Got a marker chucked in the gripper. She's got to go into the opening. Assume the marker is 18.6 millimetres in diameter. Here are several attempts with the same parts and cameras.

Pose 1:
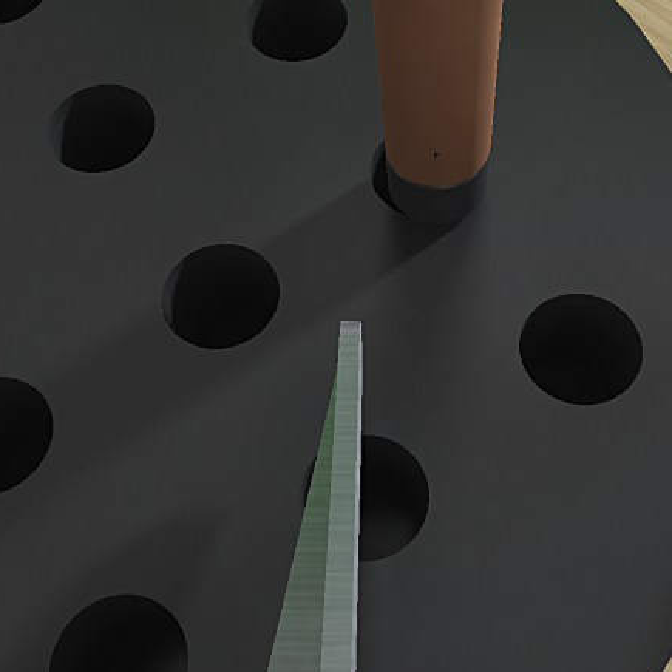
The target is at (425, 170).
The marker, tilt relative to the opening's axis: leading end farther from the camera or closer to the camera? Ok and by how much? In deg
0°
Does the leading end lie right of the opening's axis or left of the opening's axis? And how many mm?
2 mm right

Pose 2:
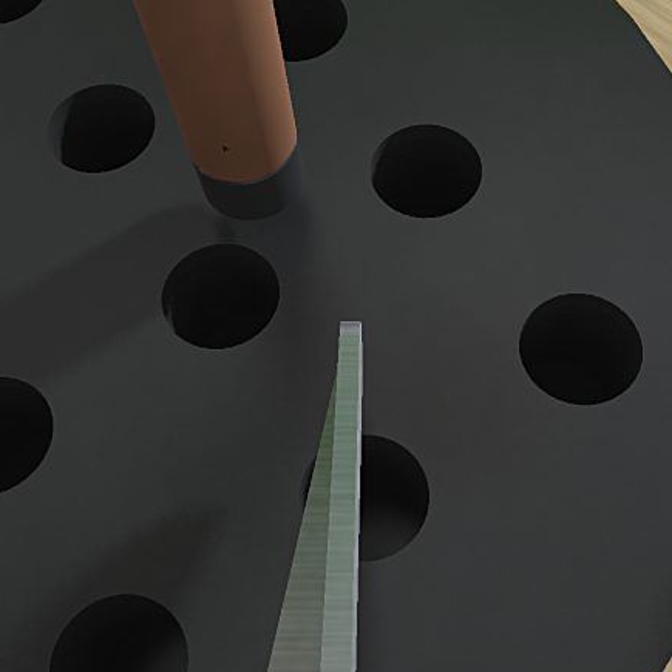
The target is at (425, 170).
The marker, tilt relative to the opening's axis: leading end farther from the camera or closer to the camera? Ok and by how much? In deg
0°
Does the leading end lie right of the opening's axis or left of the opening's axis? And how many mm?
32 mm left

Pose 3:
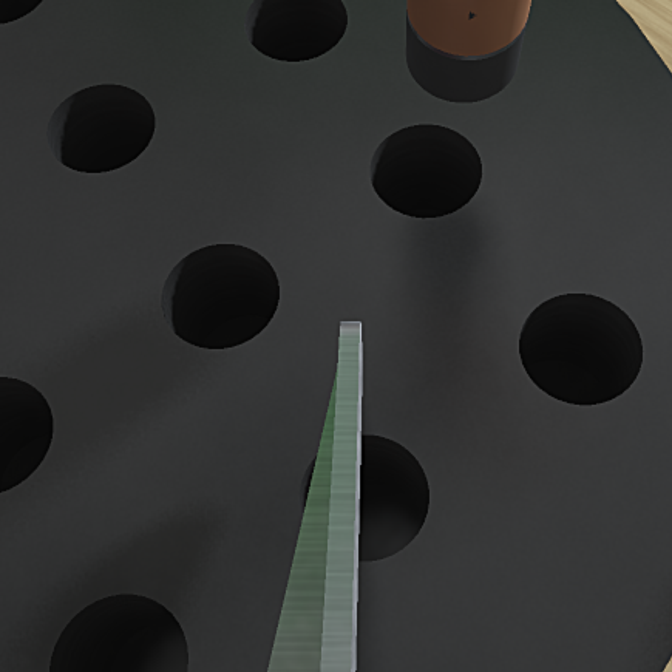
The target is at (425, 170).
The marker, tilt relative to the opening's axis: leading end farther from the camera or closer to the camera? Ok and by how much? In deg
5° farther
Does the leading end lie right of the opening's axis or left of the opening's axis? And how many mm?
5 mm right

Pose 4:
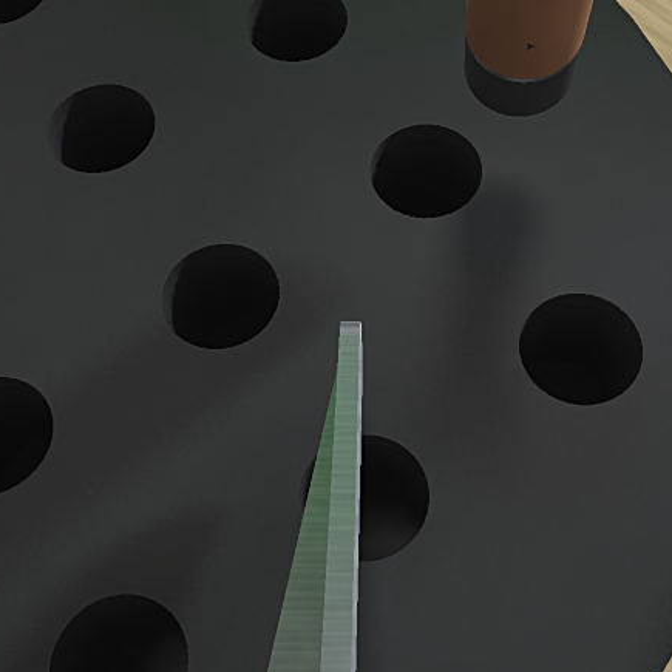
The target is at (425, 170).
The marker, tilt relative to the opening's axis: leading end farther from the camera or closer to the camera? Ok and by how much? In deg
10° farther
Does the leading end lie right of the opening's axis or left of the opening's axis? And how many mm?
15 mm right
